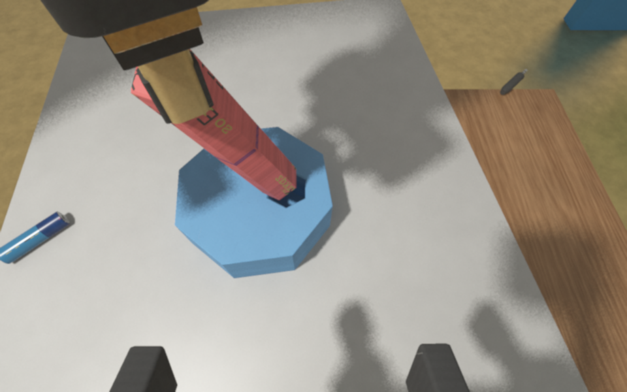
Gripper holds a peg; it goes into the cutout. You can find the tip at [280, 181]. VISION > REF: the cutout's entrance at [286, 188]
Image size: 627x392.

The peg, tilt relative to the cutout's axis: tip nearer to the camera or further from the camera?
Further

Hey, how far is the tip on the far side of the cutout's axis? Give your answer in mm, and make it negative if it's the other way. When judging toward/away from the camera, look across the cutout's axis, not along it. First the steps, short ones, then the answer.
Tip at [280, 181], cutout at [286, 188]
Gap along the axis ≈ 6.3 mm
Pushed straight in, it lands at [280, 185]
Its miss has a component of 3.5 px further from the camera
Scale that way ≈ 1.1 px/mm
Offset = 3.5 / 1.1 = 3.2 mm
Answer: 3.2

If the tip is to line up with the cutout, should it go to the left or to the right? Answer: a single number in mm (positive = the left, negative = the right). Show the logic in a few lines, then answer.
Tip at [280, 181], cutout at [286, 188]
Gap along the axis ≈ 6.3 mm
Pushed straight in, it lands at [280, 185]
Its miss has a component of 5.7 px to the left
Scale that way ≈ 1.28 px/mm
Offset = 5.7 / 1.28 = 4.5 mm
Answer: -4.5

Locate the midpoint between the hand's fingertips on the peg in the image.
[173, 81]

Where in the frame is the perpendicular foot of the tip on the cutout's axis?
[286, 184]
